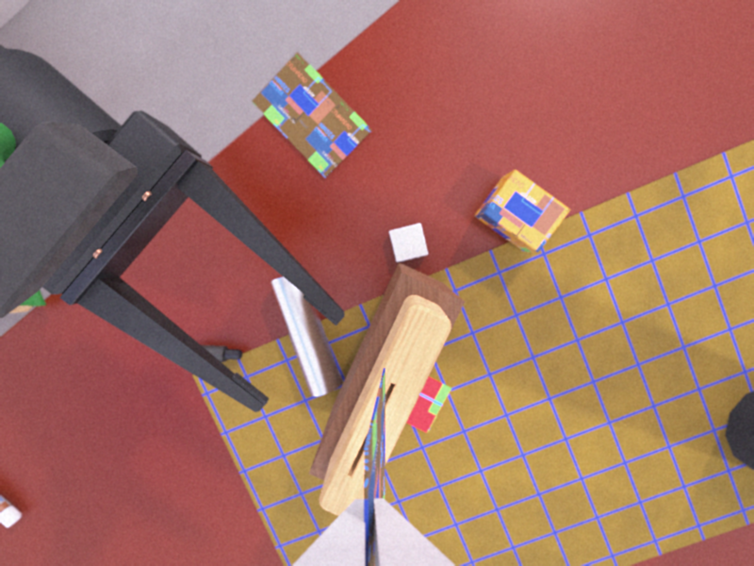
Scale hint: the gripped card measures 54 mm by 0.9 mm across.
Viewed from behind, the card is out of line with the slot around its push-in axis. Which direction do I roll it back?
Clockwise
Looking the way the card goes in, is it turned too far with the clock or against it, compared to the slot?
Against it
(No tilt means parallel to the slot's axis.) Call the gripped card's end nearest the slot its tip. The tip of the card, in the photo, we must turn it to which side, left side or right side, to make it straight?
left
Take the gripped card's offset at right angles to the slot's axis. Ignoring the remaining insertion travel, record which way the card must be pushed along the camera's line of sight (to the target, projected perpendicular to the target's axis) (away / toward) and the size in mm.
Away, 15.9 mm
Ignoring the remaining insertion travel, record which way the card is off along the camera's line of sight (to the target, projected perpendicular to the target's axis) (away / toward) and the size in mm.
Toward, 15.9 mm
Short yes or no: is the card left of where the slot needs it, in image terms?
No
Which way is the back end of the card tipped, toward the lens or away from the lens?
Toward the lens
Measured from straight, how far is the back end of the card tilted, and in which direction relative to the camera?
6°, toward the camera
